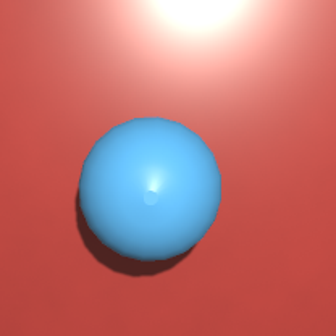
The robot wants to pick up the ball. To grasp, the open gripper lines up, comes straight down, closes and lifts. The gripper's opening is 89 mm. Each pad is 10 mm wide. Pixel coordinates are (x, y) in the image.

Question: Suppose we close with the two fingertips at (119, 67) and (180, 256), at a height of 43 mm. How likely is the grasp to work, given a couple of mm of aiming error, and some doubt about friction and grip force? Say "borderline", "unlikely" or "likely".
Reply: borderline
